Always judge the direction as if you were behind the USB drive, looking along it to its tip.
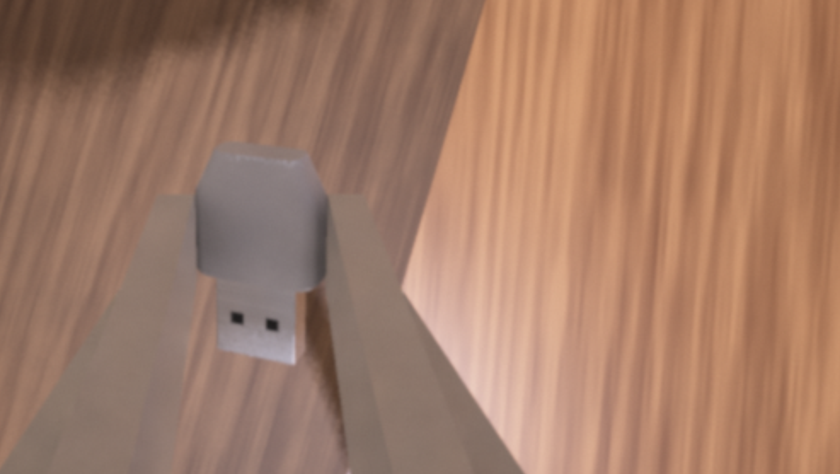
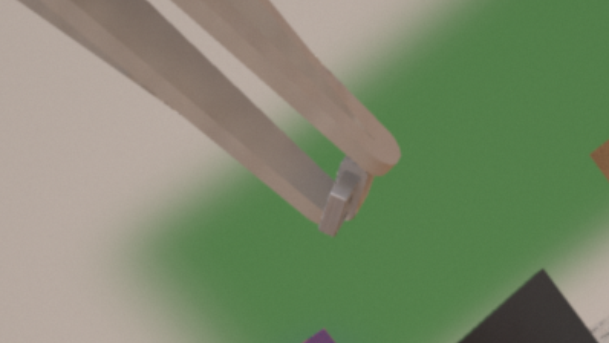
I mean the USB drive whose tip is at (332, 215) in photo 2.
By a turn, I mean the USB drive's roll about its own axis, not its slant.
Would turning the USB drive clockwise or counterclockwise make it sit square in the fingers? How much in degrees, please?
Counterclockwise, 23°

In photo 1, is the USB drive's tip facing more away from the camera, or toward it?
Away
